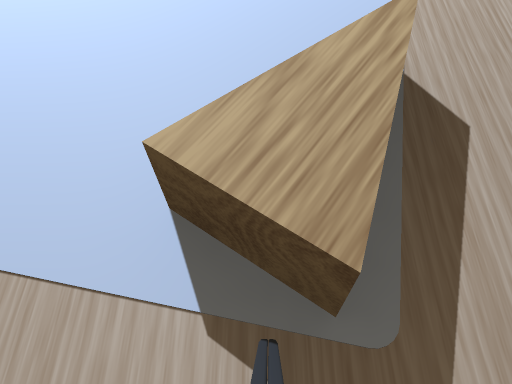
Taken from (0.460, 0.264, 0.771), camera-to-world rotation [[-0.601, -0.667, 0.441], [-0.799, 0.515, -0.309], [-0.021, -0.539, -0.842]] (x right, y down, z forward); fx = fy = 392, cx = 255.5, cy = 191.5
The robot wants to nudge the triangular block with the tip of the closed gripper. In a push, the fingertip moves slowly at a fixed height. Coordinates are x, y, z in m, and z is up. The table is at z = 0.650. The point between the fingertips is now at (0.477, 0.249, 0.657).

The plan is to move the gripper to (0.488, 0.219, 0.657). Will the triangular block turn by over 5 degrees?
Yes.
